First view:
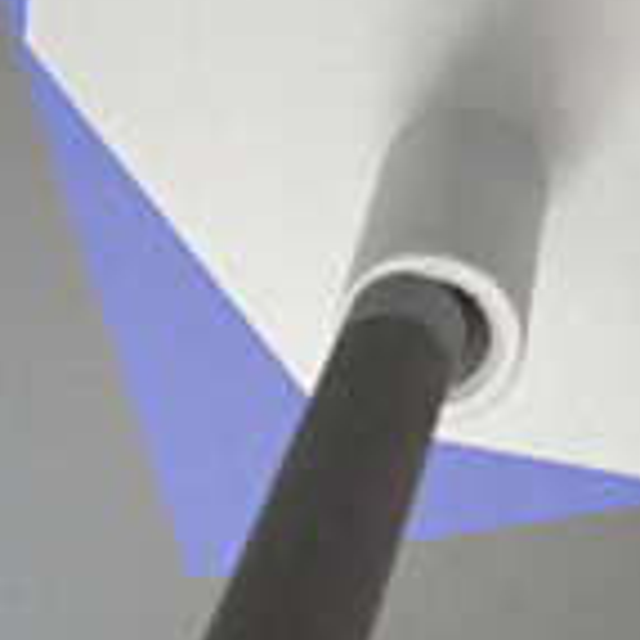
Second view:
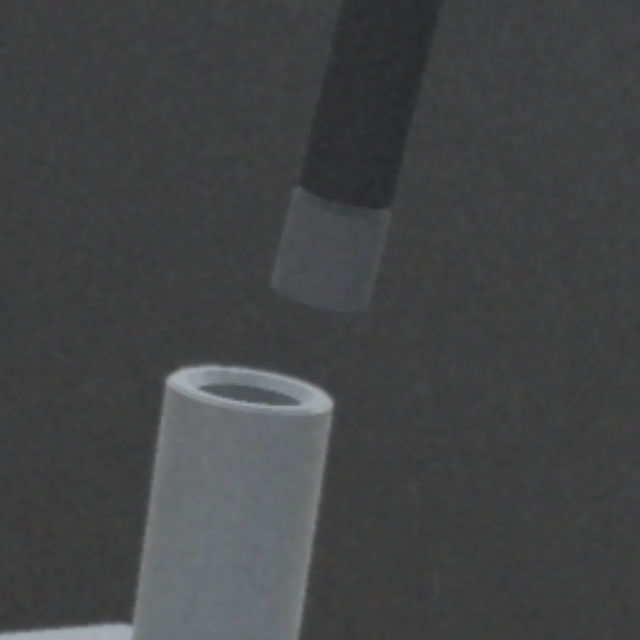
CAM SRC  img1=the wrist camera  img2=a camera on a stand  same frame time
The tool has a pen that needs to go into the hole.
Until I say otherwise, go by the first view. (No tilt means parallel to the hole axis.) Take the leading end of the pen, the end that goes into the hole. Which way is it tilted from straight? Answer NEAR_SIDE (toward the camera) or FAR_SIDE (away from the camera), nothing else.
FAR_SIDE

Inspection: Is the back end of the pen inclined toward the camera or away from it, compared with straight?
The back end is inclined 5.4° toward the camera.

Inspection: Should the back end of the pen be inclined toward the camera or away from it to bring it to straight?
The back end should be inclined 5.4° away from the camera.

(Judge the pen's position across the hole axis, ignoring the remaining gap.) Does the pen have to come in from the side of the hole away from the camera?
No

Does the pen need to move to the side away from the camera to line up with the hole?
Yes

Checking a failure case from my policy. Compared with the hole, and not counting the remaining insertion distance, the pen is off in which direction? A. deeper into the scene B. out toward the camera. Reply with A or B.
B

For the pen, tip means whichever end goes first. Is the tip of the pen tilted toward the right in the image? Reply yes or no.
yes

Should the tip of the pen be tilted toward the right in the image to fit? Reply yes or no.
no

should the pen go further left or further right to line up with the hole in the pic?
further right

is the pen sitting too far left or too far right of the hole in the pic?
too far left

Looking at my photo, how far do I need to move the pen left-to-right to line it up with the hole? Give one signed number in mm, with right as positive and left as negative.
+1.8 mm
